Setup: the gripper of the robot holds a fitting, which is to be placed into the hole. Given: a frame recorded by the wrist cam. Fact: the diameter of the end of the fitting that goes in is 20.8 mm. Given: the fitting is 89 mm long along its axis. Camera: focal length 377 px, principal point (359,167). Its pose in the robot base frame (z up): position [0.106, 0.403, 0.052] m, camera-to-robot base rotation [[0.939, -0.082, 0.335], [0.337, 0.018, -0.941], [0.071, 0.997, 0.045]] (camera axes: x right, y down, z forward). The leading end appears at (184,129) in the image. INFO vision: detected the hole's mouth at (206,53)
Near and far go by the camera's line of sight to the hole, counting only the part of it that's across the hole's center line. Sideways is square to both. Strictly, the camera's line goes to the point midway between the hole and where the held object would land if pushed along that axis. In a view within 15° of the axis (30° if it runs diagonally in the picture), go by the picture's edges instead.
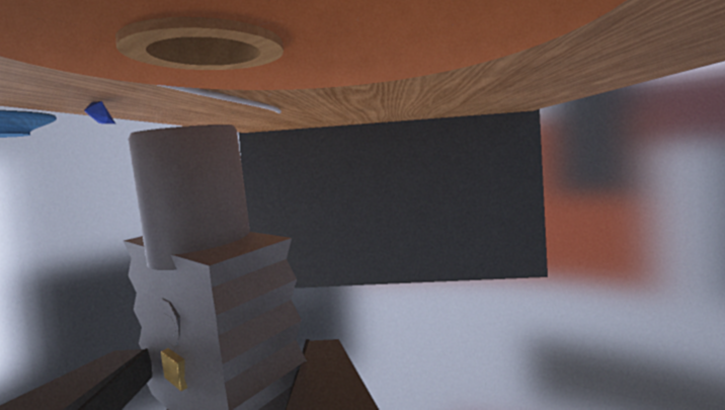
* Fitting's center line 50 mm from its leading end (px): (216,355)
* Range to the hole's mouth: 9.5 cm
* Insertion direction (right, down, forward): [-0.07, -1.00, -0.04]
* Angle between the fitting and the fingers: 93°
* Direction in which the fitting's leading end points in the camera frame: [-0.10, -0.99, -0.08]
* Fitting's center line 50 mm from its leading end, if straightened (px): (205,360)
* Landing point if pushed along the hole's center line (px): (177,47)

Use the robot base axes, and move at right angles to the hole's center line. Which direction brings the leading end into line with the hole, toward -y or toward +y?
-y

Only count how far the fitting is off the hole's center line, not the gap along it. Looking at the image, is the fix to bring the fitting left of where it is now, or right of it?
The fix is to bring it right.

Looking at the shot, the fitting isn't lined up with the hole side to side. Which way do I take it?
Right

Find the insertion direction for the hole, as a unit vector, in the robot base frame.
[0.00, 0.00, -1.00]

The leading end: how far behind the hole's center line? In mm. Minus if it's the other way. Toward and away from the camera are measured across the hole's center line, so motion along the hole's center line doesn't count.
-4.0

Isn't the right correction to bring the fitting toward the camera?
No

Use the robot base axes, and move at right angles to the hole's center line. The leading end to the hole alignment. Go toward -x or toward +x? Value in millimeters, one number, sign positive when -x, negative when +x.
-5.5

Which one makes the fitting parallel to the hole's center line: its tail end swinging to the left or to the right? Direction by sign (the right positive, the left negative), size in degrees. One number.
-2

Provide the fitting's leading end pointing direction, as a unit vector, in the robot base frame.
[-0.04, 0.02, -1.00]

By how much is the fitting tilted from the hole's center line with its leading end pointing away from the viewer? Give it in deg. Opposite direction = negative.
-1
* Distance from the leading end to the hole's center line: 6.9 mm
